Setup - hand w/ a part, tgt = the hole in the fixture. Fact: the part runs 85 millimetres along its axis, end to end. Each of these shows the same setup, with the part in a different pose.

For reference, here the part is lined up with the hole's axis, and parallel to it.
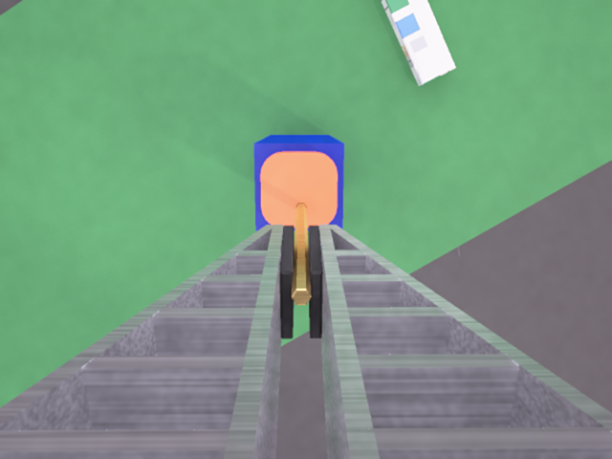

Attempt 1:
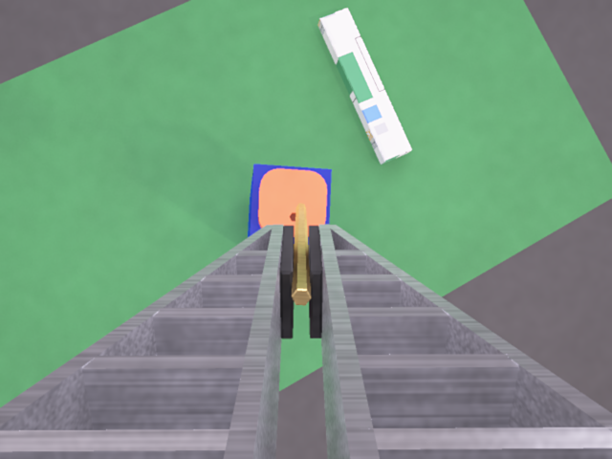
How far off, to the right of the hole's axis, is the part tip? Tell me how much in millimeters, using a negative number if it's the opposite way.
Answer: 0

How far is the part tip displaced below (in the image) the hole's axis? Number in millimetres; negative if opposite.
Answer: -1

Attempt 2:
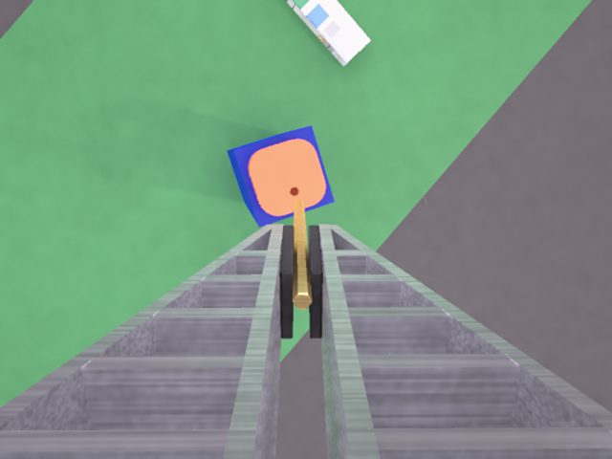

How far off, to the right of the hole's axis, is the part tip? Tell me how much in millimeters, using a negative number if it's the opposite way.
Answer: -1

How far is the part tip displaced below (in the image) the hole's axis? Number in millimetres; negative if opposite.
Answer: 3

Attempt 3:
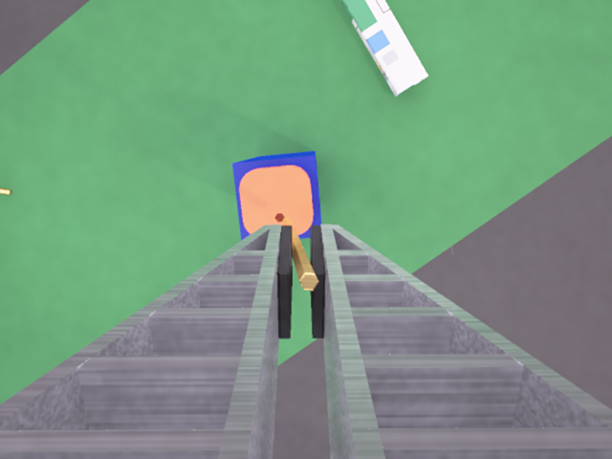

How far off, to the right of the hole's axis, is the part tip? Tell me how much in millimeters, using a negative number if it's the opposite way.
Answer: 3

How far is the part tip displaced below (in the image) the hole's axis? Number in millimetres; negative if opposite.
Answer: 0

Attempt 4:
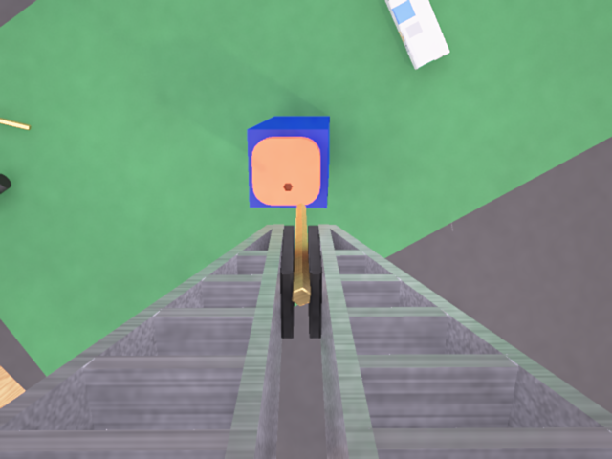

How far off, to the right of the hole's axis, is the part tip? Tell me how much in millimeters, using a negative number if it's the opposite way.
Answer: 6

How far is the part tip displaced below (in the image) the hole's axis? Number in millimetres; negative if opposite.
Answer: 2

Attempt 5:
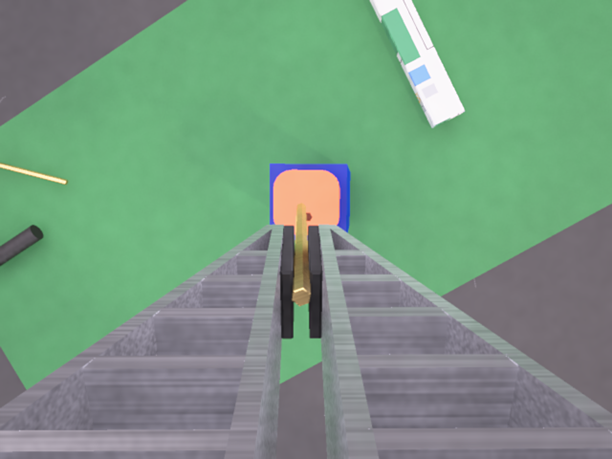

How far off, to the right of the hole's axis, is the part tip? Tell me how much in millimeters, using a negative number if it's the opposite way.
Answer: 0

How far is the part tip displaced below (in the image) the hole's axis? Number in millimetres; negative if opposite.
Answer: -4

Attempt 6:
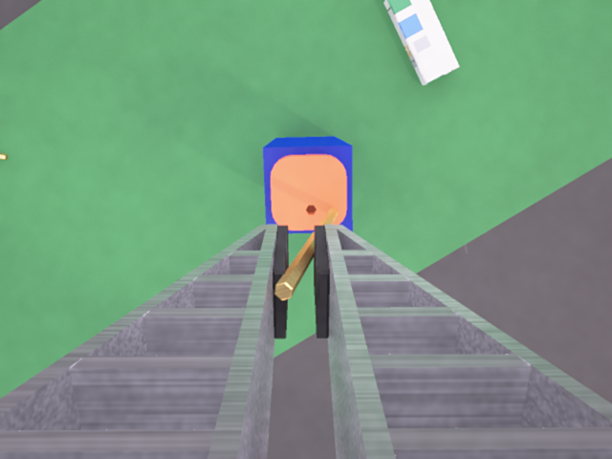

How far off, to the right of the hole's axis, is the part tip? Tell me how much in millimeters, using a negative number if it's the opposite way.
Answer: 7

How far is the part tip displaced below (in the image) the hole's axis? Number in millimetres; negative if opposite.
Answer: 0

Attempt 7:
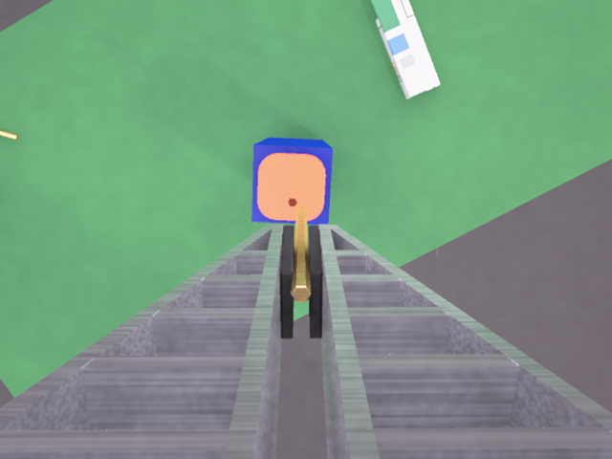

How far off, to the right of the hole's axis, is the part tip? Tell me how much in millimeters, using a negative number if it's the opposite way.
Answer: 3

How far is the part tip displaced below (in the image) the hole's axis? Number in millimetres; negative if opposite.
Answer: -1
